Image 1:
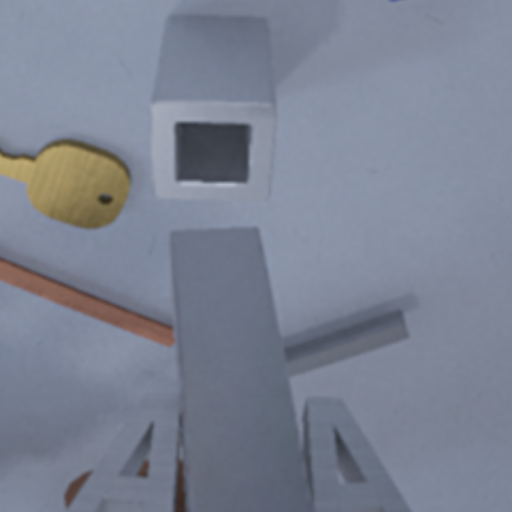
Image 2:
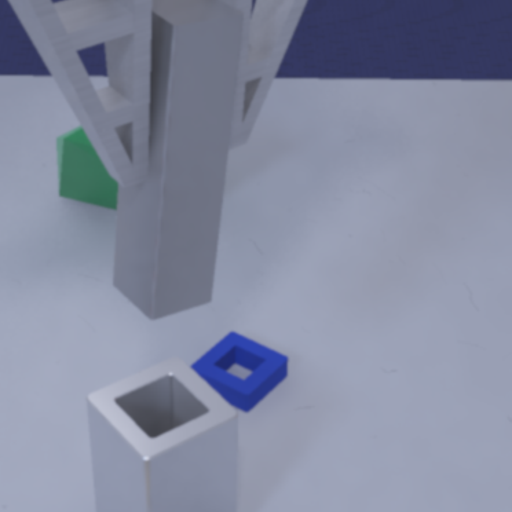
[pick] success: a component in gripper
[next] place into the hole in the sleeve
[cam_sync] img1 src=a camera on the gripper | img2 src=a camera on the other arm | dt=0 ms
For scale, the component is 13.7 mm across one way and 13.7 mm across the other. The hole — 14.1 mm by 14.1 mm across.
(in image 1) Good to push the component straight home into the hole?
No. Tilt the component's rear end 7 deg left, pivoting on its leading end. Shift the component 0.9 mm left. Then push it straight in.
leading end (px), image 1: [213, 260]
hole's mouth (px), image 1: [212, 154]
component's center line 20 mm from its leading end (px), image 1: [226, 362]
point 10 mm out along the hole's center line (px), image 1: [211, 188]
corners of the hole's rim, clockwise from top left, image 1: [174, 122], [252, 124], [248, 185], [175, 182]
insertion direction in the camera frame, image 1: [0.06, -0.68, 0.73]
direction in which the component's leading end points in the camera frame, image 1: [-0.06, -0.68, 0.73]
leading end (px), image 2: [162, 292]
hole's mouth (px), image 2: [161, 404]
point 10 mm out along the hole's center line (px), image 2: [160, 366]
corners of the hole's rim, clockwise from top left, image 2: [113, 399], [171, 372], [210, 410], [151, 438]
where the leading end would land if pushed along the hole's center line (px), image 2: [165, 403]
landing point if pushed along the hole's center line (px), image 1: [217, 155]
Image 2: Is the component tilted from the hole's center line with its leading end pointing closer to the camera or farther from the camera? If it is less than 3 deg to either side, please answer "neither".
closer
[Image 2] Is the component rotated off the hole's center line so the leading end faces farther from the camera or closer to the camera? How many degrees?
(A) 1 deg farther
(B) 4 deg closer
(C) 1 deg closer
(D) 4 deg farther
B
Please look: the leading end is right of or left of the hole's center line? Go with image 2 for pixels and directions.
right
